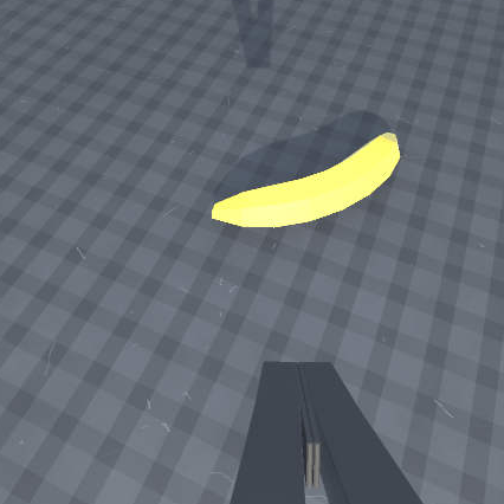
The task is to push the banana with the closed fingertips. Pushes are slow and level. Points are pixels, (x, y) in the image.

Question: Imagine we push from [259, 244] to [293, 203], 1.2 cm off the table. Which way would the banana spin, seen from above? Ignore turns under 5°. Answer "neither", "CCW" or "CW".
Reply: CW
